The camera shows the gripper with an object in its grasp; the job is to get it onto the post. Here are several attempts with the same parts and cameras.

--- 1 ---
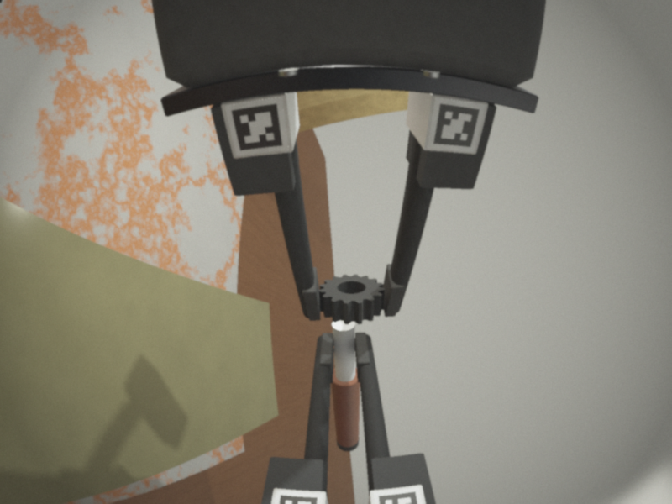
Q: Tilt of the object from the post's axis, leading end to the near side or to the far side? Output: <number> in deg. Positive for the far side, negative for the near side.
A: -2.6

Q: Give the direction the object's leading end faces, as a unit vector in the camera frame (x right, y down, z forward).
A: [0.02, 0.94, 0.34]

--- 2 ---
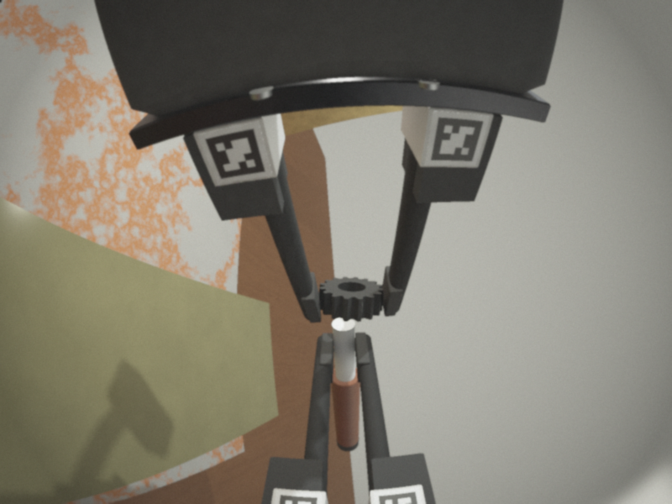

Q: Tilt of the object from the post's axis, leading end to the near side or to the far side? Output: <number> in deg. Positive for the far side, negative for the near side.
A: -8.8

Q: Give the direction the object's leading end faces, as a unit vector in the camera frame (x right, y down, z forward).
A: [-0.03, 0.97, 0.24]

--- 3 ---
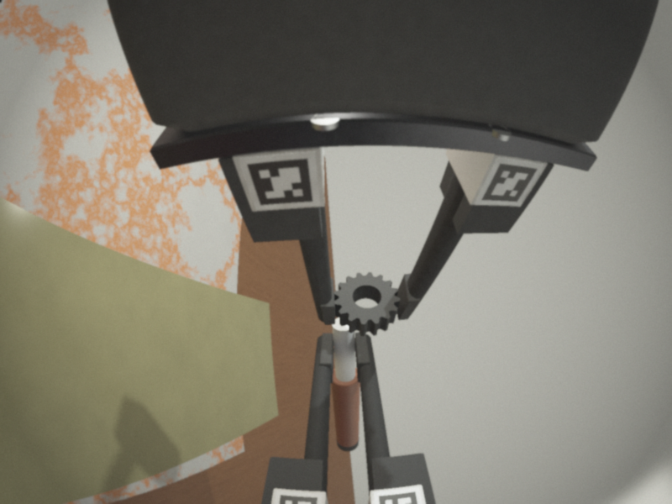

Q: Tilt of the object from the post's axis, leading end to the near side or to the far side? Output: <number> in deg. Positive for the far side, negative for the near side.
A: 21.1

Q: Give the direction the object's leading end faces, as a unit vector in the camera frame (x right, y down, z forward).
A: [0.02, 0.72, 0.69]

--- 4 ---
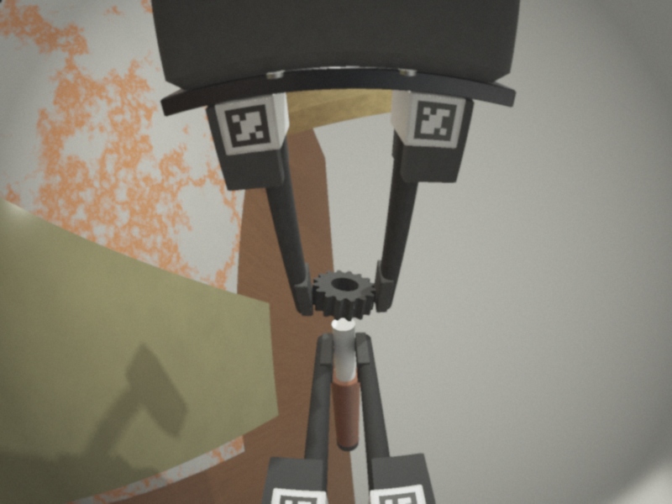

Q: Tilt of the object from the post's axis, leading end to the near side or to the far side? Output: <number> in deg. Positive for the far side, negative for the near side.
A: 0.2

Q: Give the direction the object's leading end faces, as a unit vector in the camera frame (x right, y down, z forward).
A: [-0.11, 0.92, 0.38]

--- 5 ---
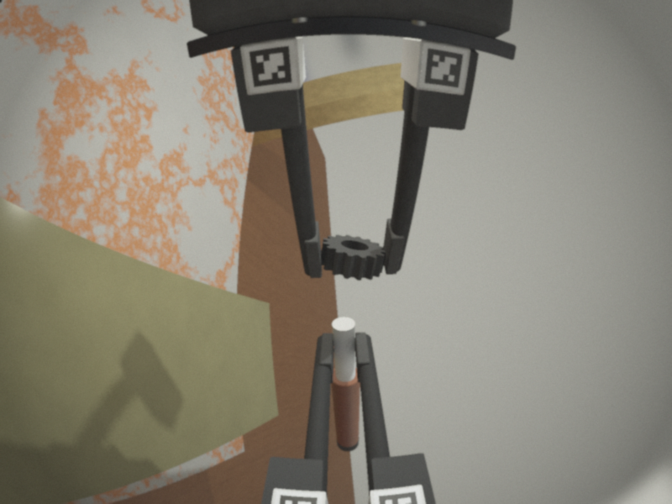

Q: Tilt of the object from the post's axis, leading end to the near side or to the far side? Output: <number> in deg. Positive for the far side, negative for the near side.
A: -0.9

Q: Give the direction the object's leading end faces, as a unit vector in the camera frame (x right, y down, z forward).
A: [-0.15, 0.92, 0.37]

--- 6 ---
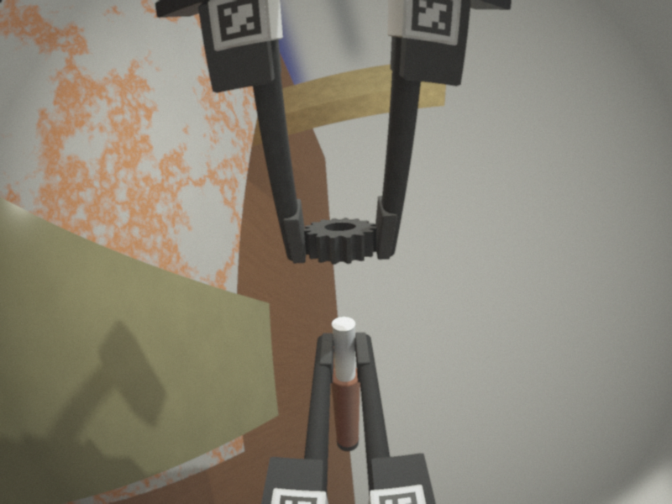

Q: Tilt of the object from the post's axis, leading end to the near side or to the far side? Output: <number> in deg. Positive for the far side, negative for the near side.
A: 0.0

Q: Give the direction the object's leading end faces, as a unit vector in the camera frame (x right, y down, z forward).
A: [0.03, 0.92, 0.38]

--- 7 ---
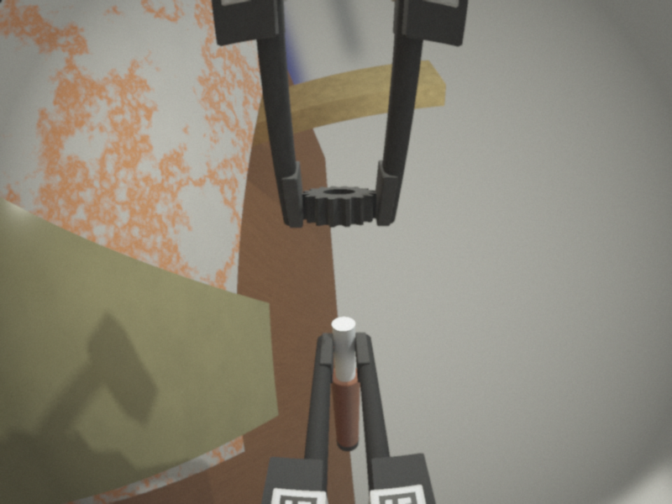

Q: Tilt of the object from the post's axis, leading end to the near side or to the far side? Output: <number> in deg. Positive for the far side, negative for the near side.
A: 1.9

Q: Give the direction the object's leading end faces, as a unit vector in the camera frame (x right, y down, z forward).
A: [0.01, 0.91, 0.42]
